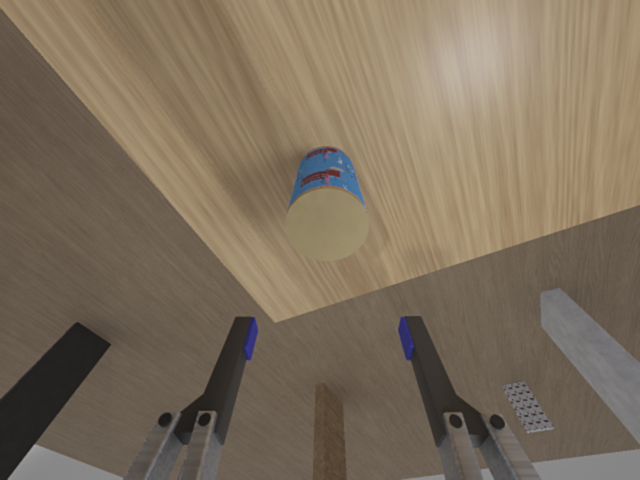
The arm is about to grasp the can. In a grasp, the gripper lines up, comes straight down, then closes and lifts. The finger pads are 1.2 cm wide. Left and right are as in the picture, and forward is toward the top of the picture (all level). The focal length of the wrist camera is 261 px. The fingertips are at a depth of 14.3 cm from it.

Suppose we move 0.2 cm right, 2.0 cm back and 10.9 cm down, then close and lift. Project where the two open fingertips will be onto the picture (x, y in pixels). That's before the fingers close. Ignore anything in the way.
[286, 243] and [369, 242]

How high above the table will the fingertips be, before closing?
9.5 cm

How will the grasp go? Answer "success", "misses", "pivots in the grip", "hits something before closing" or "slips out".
slips out

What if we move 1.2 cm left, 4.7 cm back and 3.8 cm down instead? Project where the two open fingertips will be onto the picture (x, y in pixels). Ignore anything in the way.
[259, 322] and [360, 322]

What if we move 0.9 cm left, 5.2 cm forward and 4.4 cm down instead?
[245, 204] and [379, 202]

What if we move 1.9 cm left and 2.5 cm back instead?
[231, 350] and [360, 350]

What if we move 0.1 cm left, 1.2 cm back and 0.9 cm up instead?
[254, 351] and [397, 351]

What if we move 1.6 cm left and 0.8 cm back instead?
[231, 332] and [368, 332]

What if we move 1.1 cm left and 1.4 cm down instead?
[244, 304] and [374, 303]

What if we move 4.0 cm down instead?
[269, 275] and [384, 274]
